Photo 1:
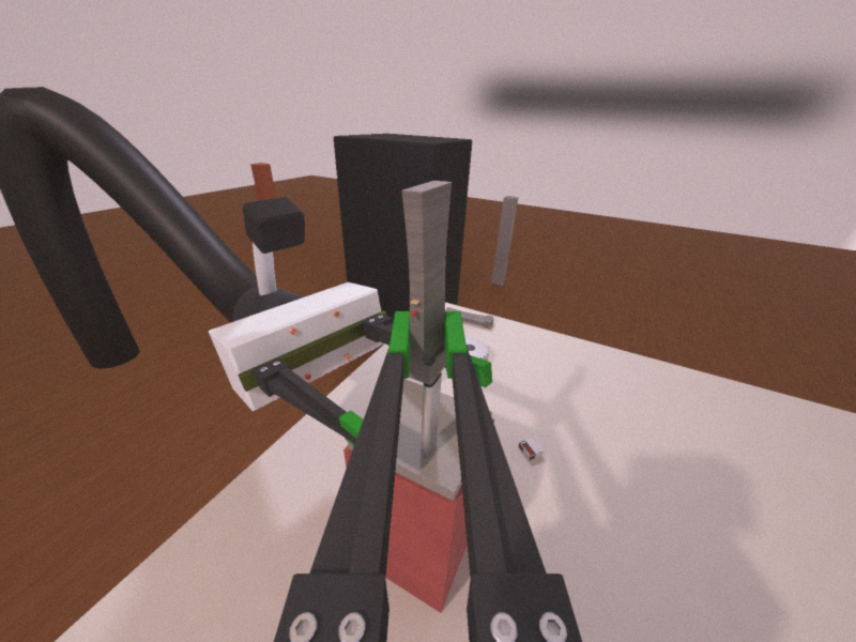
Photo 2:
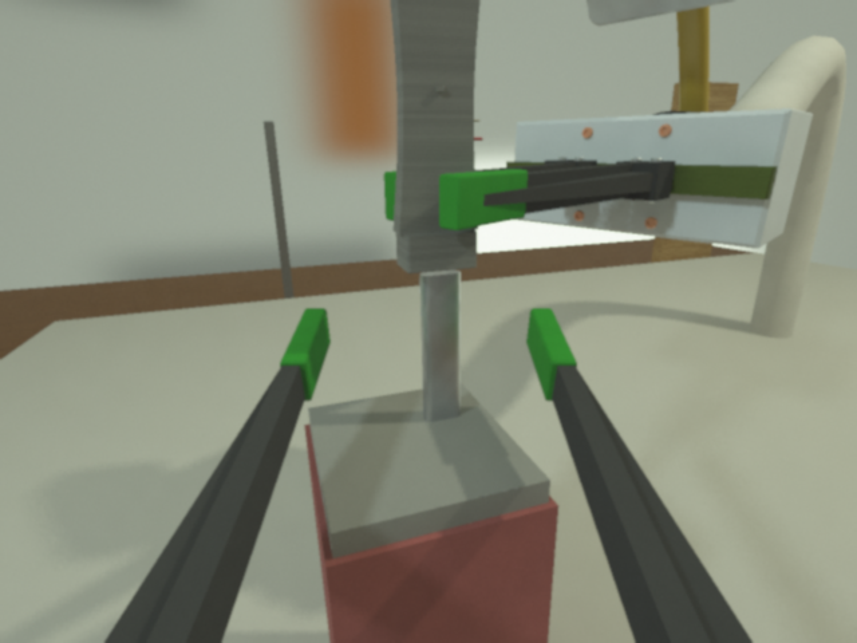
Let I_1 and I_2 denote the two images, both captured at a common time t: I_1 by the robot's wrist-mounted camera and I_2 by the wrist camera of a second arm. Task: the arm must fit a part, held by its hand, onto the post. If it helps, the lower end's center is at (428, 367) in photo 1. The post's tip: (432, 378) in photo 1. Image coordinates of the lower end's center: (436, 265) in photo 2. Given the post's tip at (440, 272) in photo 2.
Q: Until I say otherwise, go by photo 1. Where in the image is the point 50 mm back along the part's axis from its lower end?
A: (428, 266)

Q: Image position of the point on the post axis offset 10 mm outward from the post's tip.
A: (433, 361)

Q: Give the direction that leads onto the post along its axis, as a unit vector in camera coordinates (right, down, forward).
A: [-0.04, 0.85, 0.52]

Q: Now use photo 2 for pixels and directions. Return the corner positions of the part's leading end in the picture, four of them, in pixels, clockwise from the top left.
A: (396, 263), (460, 258), (477, 267), (408, 274)

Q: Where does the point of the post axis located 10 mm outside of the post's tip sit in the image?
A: (439, 240)

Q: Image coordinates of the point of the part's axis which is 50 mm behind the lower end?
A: (435, 76)

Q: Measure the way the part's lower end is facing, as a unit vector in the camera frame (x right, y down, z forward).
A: [0.01, 0.94, 0.35]

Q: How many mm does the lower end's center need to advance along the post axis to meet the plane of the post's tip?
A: 3.1 mm

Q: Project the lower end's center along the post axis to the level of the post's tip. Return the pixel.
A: (436, 276)

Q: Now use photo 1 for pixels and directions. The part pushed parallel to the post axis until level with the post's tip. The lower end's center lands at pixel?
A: (428, 373)

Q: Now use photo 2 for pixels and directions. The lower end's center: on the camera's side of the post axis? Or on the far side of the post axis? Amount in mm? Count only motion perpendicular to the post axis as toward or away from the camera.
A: camera's side, 4.3 mm

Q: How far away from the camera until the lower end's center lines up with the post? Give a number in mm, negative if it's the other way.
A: 4.3

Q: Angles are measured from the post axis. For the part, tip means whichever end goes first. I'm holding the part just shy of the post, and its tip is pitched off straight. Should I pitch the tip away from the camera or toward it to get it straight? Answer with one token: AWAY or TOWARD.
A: TOWARD

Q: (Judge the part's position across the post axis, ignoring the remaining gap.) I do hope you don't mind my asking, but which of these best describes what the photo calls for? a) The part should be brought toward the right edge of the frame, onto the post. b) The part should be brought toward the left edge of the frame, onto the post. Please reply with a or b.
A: a

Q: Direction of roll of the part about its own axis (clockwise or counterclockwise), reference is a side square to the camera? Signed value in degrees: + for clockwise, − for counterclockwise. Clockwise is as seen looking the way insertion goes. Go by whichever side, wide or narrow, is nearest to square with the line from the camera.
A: -19

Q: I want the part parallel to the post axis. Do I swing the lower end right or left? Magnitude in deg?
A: right, 1 deg

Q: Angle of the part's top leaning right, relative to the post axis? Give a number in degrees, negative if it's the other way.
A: 1

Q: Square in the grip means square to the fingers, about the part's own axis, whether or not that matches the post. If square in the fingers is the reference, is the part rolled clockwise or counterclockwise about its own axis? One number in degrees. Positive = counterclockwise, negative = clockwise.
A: -27

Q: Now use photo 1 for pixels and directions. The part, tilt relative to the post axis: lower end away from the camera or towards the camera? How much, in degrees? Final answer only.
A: towards, 1 deg

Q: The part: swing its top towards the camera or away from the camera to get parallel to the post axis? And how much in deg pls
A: towards, 1 deg
